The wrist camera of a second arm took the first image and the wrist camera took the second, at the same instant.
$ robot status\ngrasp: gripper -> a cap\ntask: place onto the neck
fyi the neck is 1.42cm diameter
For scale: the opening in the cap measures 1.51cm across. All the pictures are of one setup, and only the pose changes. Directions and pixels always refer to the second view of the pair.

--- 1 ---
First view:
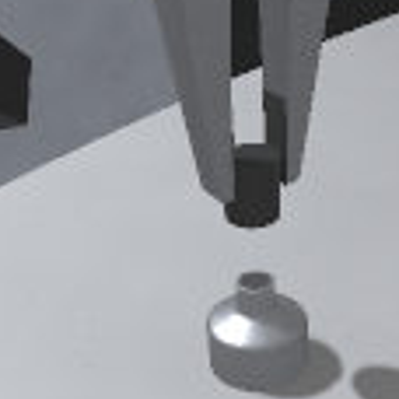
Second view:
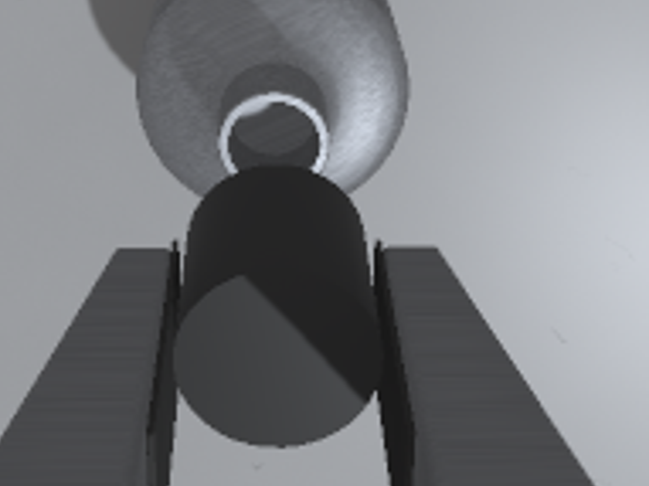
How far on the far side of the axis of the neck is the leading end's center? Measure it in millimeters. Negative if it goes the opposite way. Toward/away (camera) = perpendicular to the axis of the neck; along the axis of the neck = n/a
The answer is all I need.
0

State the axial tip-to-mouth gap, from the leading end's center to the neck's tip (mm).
27

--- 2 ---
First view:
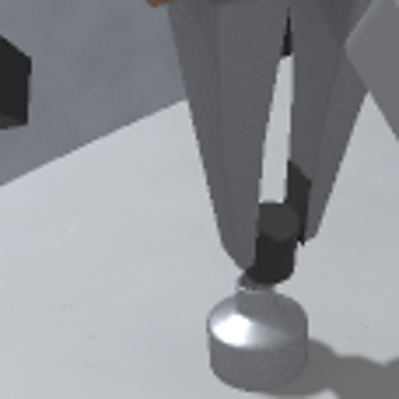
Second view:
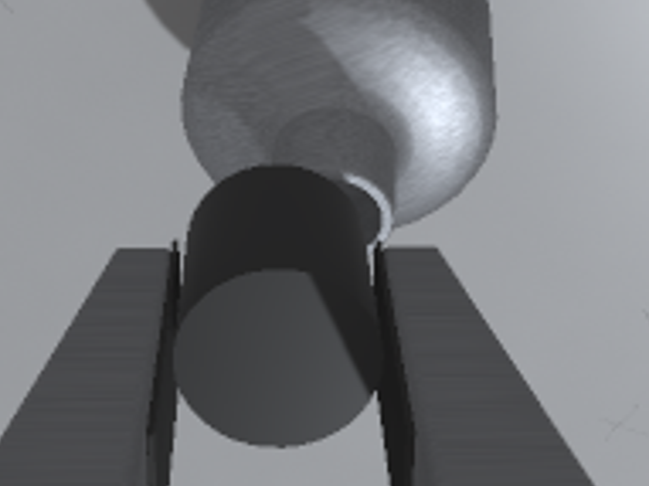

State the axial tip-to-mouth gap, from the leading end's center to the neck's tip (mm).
5

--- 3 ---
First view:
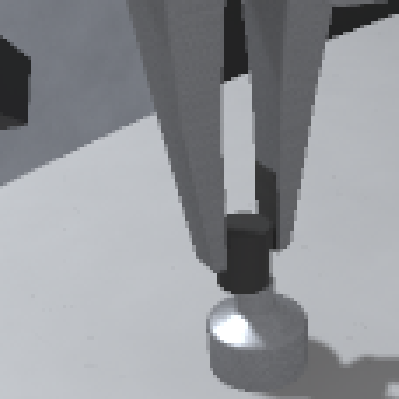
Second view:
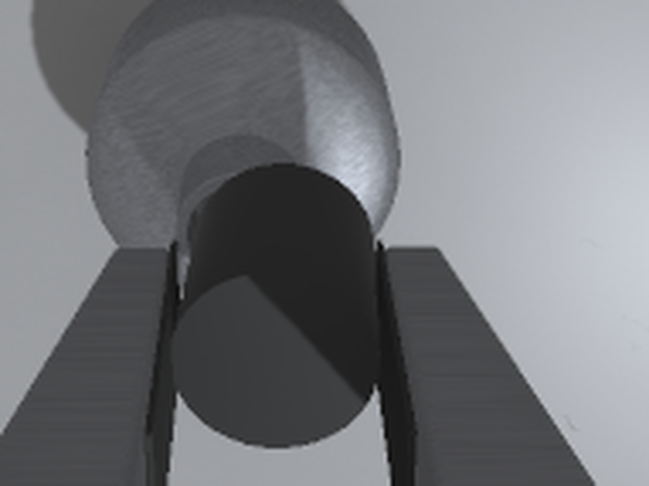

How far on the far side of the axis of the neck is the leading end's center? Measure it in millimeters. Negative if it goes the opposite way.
0

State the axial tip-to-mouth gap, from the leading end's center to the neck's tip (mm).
1

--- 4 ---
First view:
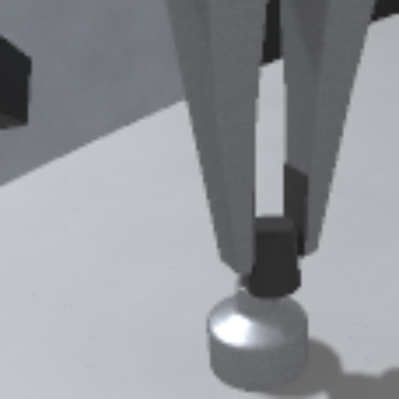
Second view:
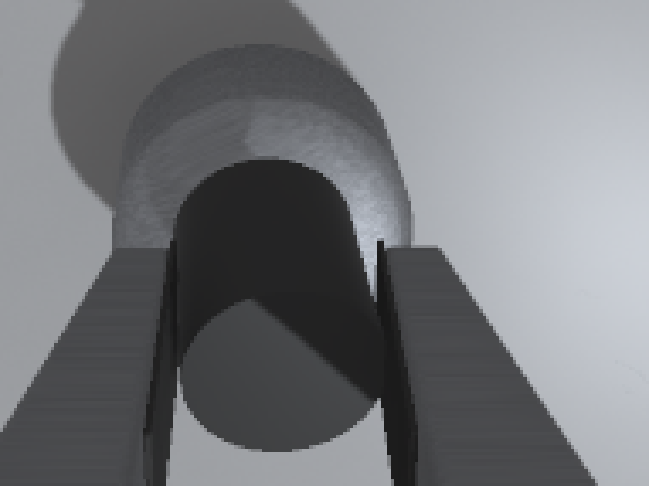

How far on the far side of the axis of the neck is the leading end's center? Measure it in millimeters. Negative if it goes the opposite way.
-11

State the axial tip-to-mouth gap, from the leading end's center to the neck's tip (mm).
4

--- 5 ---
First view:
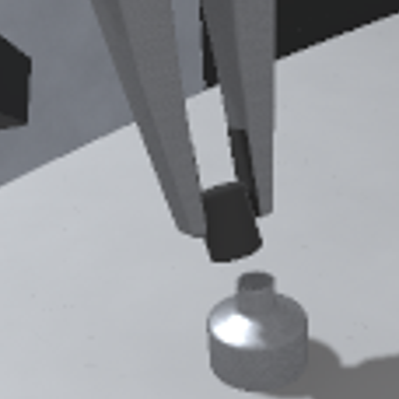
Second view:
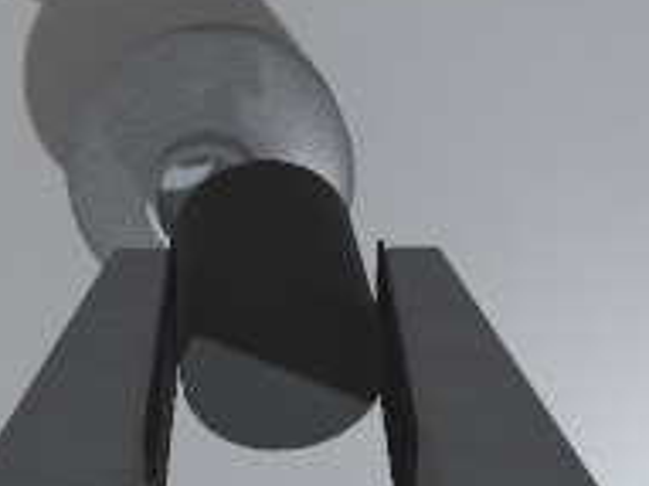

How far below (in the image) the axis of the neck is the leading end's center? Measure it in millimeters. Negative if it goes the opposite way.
0

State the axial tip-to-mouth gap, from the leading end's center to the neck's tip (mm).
14
